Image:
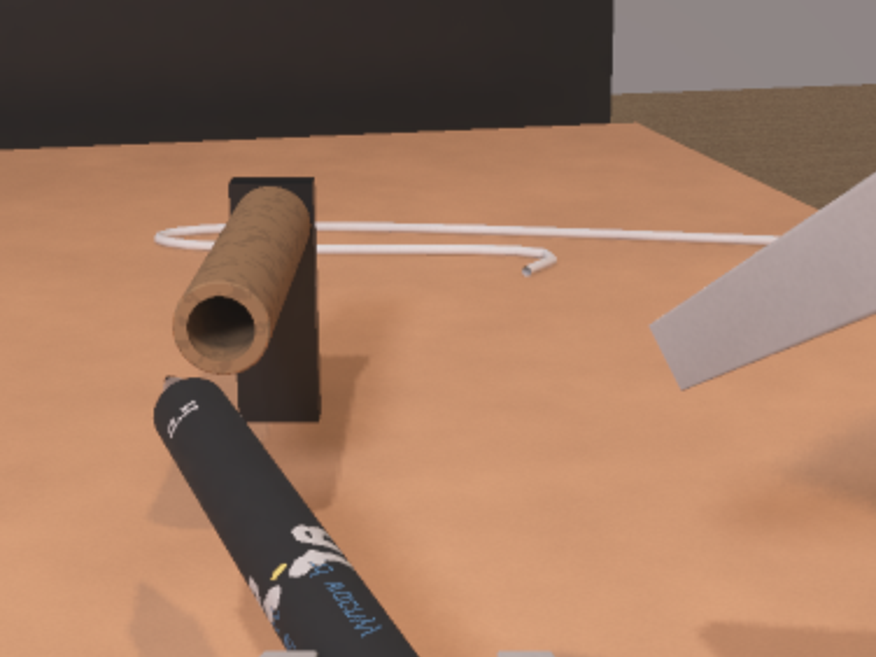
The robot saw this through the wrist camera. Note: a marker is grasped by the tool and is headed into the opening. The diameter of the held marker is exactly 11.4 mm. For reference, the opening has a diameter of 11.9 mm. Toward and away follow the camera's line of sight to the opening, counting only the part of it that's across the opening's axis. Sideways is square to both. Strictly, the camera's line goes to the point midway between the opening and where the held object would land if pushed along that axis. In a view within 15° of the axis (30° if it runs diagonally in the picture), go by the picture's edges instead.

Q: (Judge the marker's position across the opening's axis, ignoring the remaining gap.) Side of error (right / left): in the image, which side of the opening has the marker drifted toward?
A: Left
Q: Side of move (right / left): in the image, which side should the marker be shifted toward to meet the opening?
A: Right
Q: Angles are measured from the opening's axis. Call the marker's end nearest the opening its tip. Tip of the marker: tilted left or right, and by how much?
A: Left by 20°
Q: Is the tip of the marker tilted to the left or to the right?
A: The tip is tilted to the left.
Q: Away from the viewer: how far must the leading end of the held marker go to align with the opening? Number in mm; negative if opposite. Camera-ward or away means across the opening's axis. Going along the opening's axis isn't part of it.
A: -2.3
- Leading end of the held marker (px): (168, 379)
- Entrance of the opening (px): (220, 329)
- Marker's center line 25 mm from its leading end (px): (205, 435)
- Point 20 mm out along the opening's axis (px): (203, 365)
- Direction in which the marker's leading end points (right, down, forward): [-0.37, -0.31, 0.87]
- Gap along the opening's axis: 26.7 mm
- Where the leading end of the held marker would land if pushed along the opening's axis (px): (194, 329)
